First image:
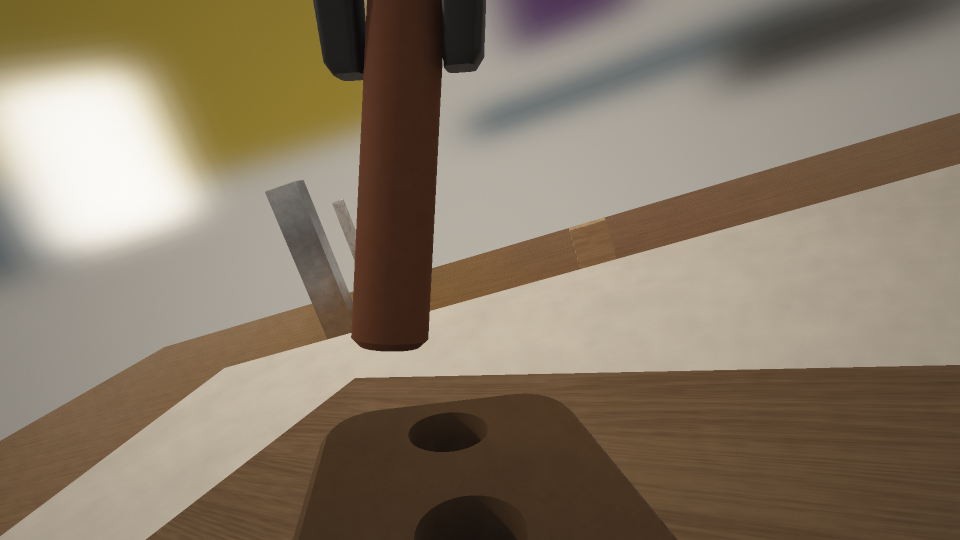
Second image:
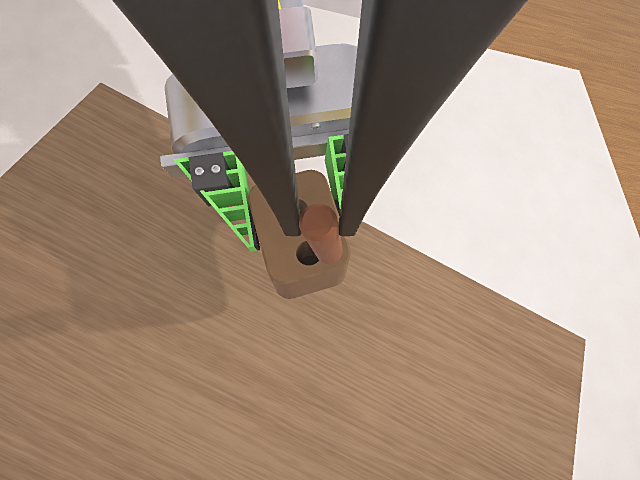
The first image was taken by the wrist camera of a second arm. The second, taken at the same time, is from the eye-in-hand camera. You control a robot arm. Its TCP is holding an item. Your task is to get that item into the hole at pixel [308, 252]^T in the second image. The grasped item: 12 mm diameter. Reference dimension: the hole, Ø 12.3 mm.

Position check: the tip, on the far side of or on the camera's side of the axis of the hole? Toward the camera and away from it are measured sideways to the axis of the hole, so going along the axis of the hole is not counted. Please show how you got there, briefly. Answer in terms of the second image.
The second image: tip at (329, 250), hole at (308, 252)
The first image: tip at (389, 345), hole at (448, 430)
Let g be the gap along the axis, d the offset away from the second image's camera, and s the offset to the right in the second image
s ≈ 9.2 mm
In the second image it looks 0.2 mm out along the axis: 0.3 g + 0.95 d - 0.08 s = 0.2
In the first image it looks 13.5 mm out along the axis: 0.89 g - 0.45 d + 0.09 s = 13.5
Solving: g = 12.7 mm, d = -3.0 mm
Answer: camera's side
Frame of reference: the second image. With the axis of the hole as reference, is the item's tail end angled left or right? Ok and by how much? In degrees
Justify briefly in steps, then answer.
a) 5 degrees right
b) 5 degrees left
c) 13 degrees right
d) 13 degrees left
Tip at (329, 250)
50 mm back along its center line: (319, 226)
If it were straight, that would be at (332, 204)
The difference has a component of 12.9 px left
At about 3.09 px/mm, that's 12.9 / 3.09 = 4.2 mm
Its tail end leans asin(4.2 / 50) = 5° that way, so its tip points right
Answer: b
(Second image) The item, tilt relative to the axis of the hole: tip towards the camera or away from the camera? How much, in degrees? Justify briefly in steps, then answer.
Tip at (329, 250)
50 mm back along its center line: (319, 226)
If it were straight, that would be at (332, 204)
The difference has a component of 20.9 px towards the camera
At about 2.86 px/mm, that's 20.9 / 2.86 = 7.3 mm
Its tail end leans asin(7.3 / 50) = 8° that way, so its tip points away from the camera
Answer: 8 degrees away
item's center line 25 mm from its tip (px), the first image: (397, 186)
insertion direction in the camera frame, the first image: [0.05, 0.99, 0.16]
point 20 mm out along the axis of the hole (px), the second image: (307, 239)
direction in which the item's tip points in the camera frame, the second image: [0.08, 0.18, 0.98]
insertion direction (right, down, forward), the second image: [0.00, 0.32, 0.95]
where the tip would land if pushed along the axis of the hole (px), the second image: (328, 258)
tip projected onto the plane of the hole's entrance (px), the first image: (395, 420)
